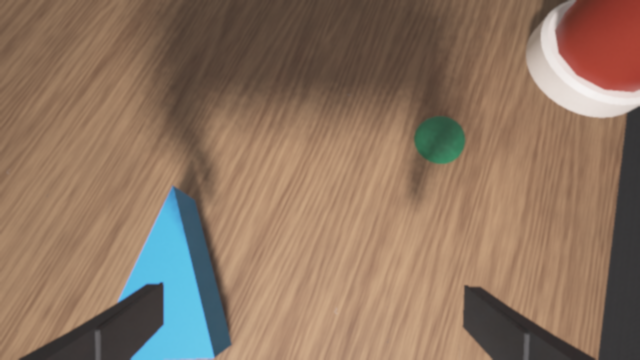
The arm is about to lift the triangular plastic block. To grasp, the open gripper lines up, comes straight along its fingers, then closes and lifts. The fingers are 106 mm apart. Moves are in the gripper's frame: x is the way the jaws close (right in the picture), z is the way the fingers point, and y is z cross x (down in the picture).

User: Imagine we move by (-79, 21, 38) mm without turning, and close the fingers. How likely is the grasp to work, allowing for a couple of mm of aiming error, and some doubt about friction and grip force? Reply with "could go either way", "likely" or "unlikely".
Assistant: could go either way

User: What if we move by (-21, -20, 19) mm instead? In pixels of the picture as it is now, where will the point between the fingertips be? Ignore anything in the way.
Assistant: (264, 235)
